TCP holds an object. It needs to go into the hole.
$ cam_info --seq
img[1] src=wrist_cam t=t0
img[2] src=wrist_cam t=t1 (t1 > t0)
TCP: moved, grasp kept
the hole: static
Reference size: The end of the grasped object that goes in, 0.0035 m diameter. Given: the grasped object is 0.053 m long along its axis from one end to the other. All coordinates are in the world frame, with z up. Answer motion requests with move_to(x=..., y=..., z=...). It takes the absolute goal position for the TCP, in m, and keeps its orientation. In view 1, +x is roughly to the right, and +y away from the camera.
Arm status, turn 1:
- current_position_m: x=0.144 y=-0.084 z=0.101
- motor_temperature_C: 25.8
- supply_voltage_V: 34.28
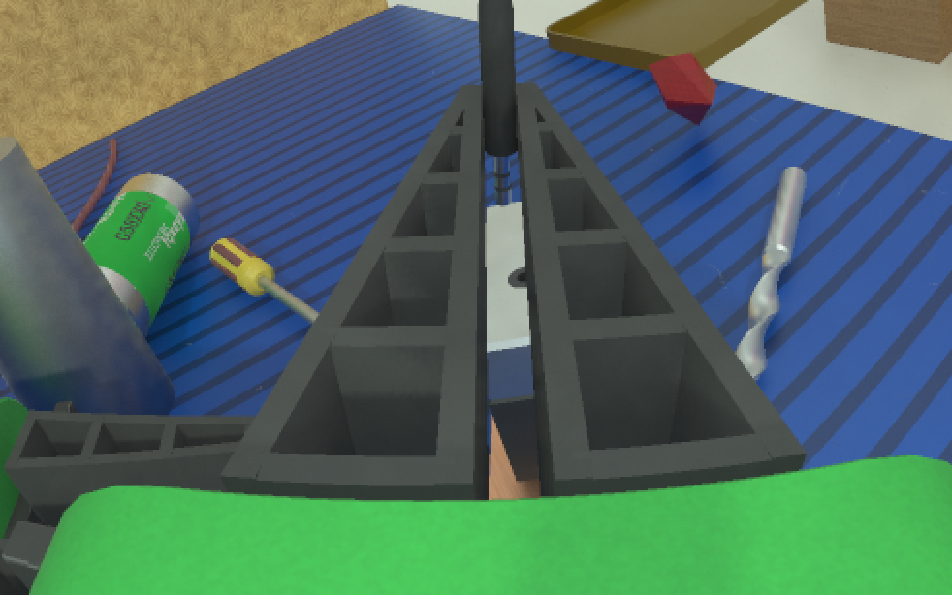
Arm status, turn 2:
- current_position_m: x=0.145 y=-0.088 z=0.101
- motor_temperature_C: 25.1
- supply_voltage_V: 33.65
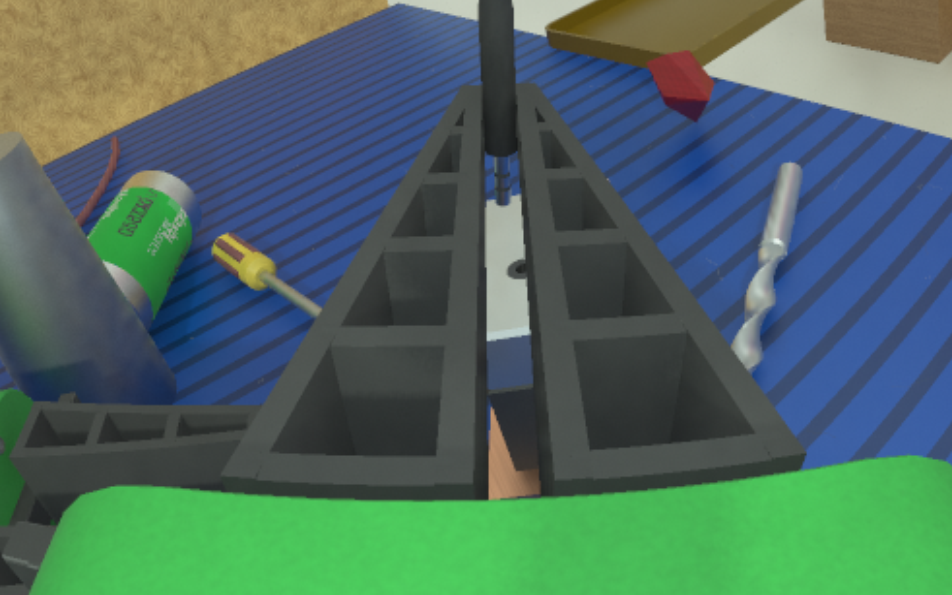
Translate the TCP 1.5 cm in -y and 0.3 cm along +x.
move_to(x=0.148, y=-0.103, z=0.101)

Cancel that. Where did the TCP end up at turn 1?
x=0.144 y=-0.084 z=0.101

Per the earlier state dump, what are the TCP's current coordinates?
x=0.145 y=-0.088 z=0.101
